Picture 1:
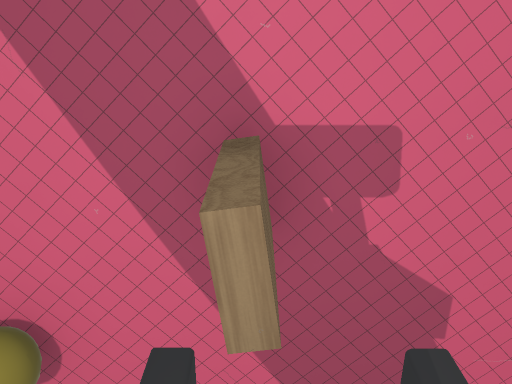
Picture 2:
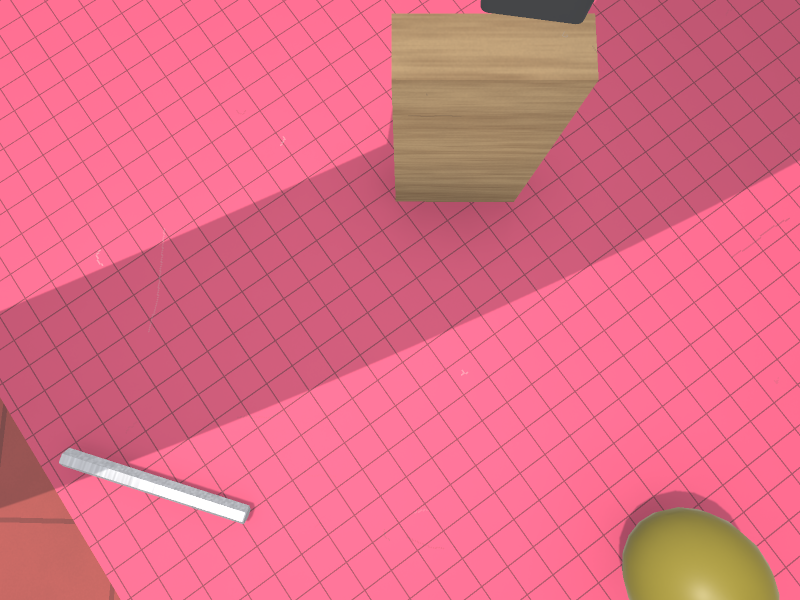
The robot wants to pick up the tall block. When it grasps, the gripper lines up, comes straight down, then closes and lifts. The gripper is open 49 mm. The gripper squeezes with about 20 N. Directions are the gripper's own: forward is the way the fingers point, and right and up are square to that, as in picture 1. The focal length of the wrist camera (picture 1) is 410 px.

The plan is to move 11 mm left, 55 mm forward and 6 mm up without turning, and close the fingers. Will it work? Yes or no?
Yes

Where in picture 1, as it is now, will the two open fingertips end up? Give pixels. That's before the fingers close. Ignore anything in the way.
[186, 246] and [321, 247]

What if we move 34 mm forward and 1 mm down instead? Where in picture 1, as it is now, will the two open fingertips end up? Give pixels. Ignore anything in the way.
[211, 300] and [365, 301]
